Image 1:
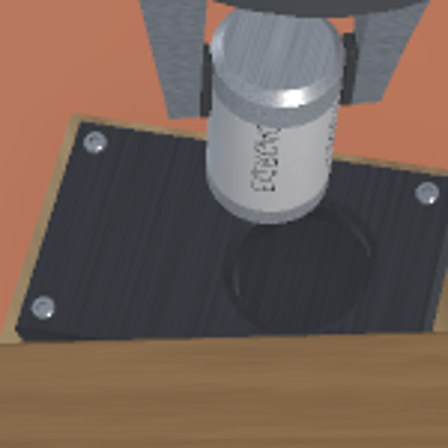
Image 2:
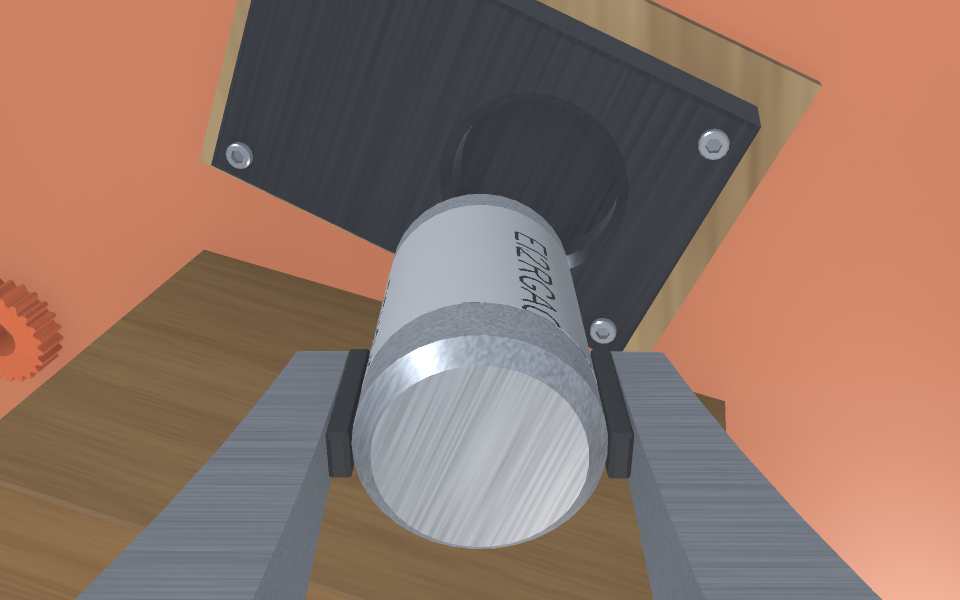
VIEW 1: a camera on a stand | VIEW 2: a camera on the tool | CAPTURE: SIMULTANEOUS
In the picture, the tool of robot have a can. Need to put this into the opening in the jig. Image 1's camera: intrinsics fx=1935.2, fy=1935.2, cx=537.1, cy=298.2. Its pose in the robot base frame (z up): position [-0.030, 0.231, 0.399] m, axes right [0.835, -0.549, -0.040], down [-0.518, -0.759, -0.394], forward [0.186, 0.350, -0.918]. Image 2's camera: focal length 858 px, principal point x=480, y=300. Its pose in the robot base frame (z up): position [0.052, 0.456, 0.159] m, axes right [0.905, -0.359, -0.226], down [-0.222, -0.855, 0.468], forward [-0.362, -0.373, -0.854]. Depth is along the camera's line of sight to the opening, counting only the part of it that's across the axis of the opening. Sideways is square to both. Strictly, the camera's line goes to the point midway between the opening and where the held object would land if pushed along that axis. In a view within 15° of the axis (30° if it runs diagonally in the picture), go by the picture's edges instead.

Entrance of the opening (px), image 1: x=300, y=264
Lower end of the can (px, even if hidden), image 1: x=267, y=177
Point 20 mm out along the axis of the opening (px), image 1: x=286, y=225
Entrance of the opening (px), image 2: x=531, y=187
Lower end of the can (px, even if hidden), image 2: x=480, y=272
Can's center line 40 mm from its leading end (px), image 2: x=479, y=435
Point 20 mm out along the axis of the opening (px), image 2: x=509, y=232
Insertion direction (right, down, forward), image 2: [0.23, -0.47, 0.85]
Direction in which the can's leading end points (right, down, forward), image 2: [0.00, -0.42, 0.91]
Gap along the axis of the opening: 38.6 mm
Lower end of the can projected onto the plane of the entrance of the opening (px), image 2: x=529, y=177
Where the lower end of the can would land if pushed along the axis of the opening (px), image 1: x=297, y=257

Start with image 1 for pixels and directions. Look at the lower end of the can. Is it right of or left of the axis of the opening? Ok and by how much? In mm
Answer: Left, 0.2 mm

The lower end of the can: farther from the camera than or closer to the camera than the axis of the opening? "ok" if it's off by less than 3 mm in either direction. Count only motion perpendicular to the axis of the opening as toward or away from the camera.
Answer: ok

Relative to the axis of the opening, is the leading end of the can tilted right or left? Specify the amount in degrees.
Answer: Left, 13 deg

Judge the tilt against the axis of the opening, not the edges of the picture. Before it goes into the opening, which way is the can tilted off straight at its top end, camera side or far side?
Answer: Far side

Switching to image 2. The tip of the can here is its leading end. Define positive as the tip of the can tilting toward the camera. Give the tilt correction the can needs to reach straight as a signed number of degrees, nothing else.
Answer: 9

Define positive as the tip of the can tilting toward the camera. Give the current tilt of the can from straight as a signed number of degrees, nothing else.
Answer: -9
